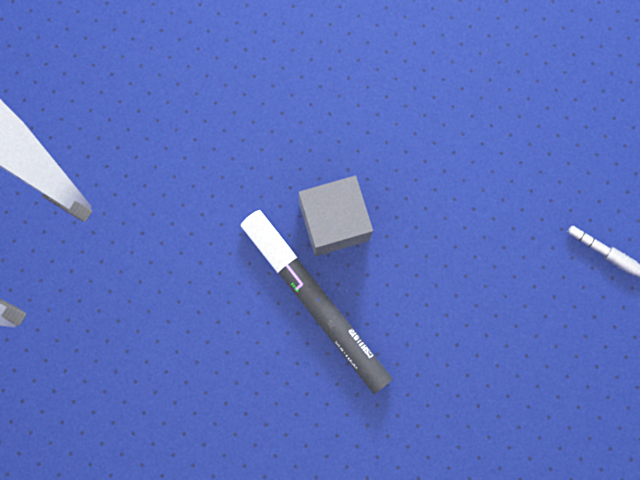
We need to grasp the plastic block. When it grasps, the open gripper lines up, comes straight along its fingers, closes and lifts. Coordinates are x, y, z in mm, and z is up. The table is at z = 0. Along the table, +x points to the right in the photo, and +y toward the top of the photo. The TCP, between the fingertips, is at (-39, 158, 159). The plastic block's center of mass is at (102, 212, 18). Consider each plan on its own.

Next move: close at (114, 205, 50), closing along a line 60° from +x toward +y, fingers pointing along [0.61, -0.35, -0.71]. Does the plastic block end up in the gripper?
No.

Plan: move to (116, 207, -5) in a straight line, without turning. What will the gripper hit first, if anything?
The plastic block

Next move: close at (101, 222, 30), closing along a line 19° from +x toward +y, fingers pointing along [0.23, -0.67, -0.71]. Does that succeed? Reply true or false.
true

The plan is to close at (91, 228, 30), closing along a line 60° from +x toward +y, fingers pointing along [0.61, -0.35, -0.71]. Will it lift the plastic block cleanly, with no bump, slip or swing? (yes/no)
no

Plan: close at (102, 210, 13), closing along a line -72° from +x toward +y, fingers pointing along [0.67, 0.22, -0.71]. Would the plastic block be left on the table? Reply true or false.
false

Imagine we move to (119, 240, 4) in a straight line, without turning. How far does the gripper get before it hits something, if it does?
About 201 mm
